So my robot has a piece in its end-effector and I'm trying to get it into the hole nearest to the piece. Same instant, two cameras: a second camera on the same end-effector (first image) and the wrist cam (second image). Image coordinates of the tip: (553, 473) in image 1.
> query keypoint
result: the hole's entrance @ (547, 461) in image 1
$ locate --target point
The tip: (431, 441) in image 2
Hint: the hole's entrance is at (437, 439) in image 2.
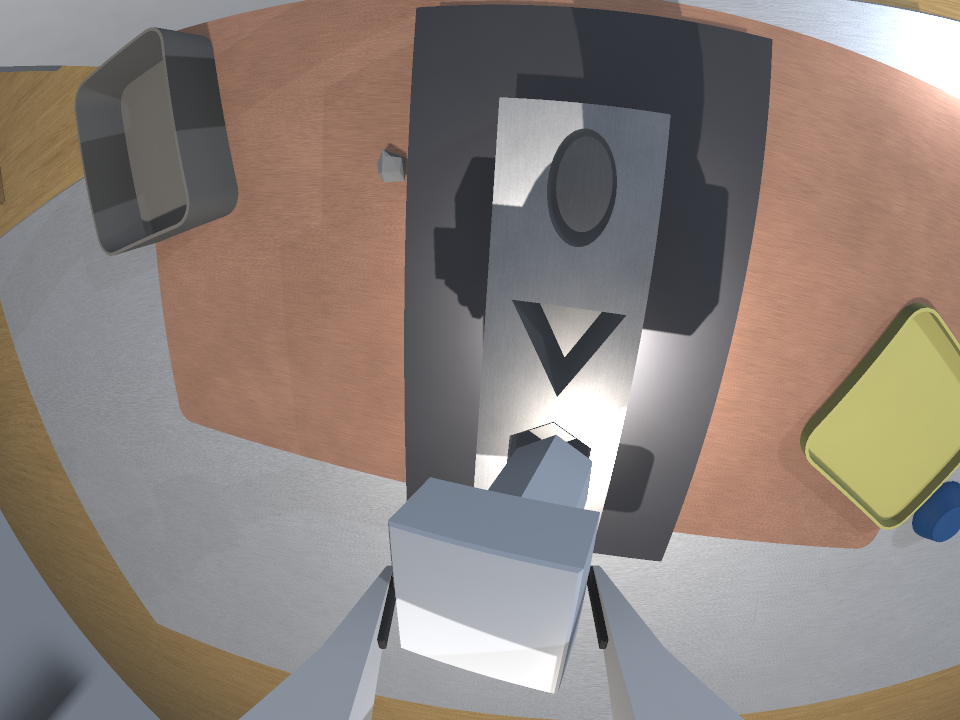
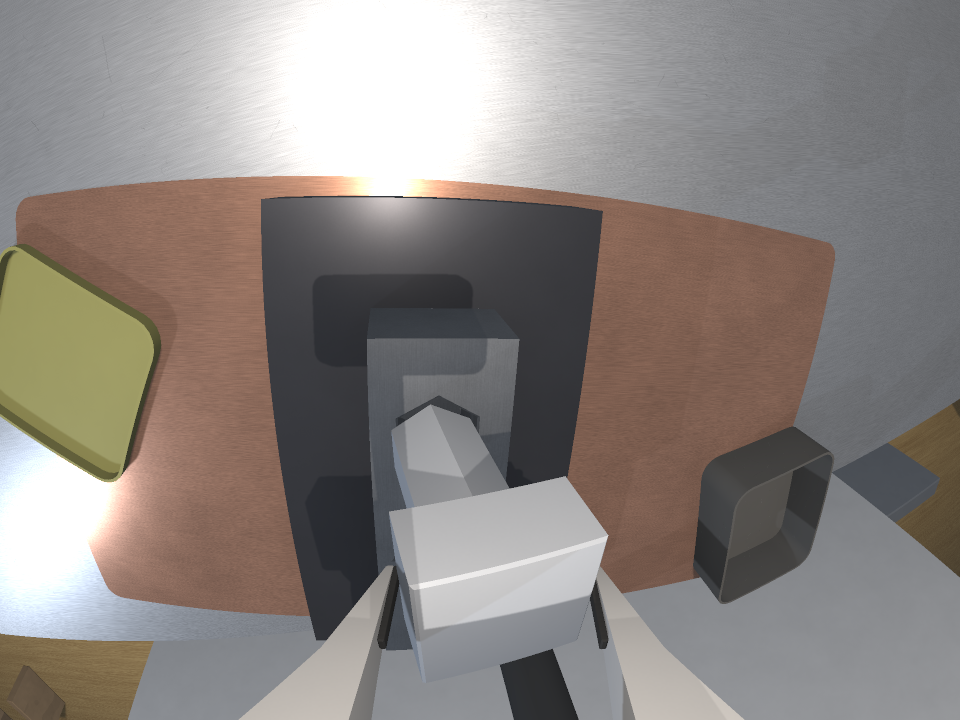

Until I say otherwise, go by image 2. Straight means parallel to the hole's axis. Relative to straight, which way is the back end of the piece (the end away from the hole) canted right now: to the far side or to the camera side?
Far side
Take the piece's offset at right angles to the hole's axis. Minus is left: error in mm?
-3.0 mm
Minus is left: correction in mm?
3.0 mm
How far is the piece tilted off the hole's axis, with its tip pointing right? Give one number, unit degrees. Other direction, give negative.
-7
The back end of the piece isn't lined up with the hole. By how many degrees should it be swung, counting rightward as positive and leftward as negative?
-7°
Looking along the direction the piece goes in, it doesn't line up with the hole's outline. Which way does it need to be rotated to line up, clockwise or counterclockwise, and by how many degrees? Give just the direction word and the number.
clockwise 4
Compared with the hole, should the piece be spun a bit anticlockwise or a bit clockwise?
clockwise
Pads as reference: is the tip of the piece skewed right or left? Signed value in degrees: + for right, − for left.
-19
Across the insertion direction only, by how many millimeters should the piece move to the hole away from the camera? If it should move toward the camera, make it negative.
+2.5 mm
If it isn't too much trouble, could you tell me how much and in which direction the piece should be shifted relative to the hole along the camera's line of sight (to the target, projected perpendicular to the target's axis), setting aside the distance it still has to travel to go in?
2.5 mm away from the camera
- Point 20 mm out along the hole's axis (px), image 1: (542, 487)
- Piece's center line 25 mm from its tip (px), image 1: (538, 501)
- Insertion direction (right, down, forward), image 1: [0.23, -0.37, 0.90]
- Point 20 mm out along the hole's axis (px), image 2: (442, 462)
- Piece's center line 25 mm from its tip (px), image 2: (446, 477)
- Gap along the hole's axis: 5.4 mm
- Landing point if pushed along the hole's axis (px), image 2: (430, 435)
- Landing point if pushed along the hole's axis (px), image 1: (554, 466)
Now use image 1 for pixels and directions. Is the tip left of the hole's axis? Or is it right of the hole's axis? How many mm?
3.4 mm right
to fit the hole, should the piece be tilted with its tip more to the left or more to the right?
left
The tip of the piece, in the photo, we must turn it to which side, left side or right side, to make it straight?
left
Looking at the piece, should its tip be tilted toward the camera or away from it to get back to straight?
toward
